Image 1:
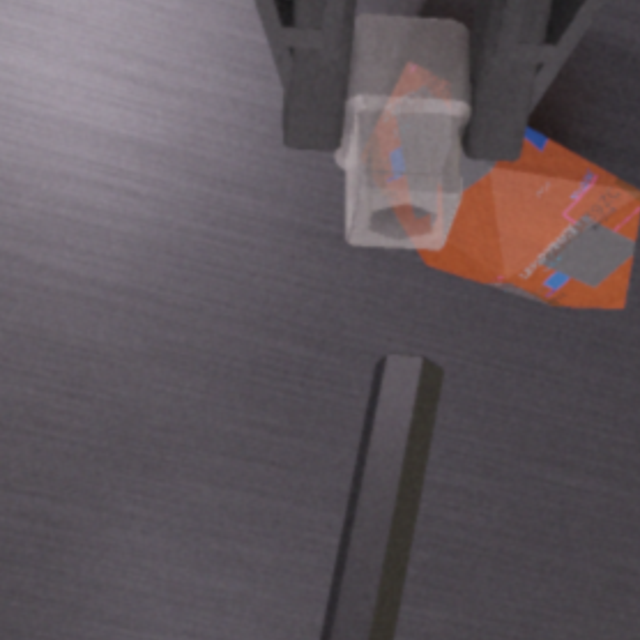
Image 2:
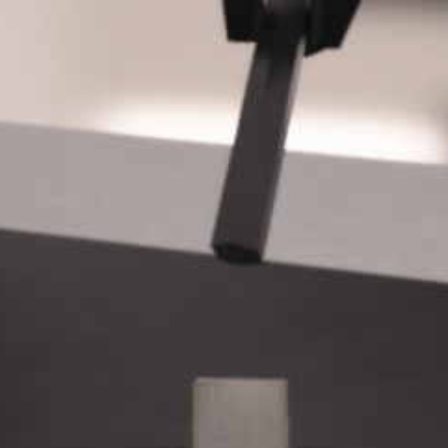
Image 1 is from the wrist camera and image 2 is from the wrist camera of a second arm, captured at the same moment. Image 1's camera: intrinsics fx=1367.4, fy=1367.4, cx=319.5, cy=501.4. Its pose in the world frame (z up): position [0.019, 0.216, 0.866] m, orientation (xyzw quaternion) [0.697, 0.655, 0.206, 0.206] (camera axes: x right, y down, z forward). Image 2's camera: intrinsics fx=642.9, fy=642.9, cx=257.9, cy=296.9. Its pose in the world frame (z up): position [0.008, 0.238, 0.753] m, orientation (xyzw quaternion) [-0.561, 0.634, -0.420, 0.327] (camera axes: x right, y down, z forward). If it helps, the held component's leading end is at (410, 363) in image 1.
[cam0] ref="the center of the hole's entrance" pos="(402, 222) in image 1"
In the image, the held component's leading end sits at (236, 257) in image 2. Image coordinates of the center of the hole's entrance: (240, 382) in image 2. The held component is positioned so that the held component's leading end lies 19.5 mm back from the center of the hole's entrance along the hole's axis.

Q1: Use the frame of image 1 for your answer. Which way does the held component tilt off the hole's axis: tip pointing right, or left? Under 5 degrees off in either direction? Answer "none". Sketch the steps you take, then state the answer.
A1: Tip at (410, 363)
30 mm back along its center line: (365, 595)
If it were straight, that would be at (414, 597)
The difference has a component of 49.1 px left
At about 8.41 px/mm, that's 49.1 / 8.41 = 5.8 mm
Its tail end leans asin(5.8 / 30) = 11° that way, so its tip points right
So: right
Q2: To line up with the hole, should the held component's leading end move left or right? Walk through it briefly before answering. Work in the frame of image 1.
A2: Tip at (410, 363), hole at (402, 222)
Gap along the axis ≈ 19.5 mm
Pushed straight in, it lands at (408, 224)
Its miss has a component of 6.3 px right
Scale that way ≈ 7.76 px/mm
Offset = 6.3 / 7.76 = 0.8 mm
So: left
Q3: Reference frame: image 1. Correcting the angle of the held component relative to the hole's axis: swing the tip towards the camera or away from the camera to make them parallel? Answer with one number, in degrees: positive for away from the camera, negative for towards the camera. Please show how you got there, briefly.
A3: If it were straight, the held component would be seen about 66° from end-on
It's seen about 70° from end-on
Its tail end leans 70 - 66 = 4° away from the camera, so its tip points towards the camera
So: 4
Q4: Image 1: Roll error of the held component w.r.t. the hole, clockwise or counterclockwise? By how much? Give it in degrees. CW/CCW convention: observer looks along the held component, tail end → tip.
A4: clockwise, 12 degrees
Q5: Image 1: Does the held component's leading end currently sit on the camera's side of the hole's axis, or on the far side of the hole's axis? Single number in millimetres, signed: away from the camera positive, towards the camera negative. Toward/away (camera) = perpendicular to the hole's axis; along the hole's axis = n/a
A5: 0.5
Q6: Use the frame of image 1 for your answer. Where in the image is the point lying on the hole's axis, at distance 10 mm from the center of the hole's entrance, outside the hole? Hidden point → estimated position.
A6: (403, 292)
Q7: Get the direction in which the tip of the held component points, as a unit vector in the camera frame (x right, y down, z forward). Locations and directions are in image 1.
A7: [0.20, -0.95, 0.23]
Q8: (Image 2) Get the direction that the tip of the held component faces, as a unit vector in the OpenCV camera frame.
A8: [-0.18, 0.94, -0.30]
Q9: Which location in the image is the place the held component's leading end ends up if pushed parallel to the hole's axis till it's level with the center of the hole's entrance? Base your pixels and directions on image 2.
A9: (234, 383)
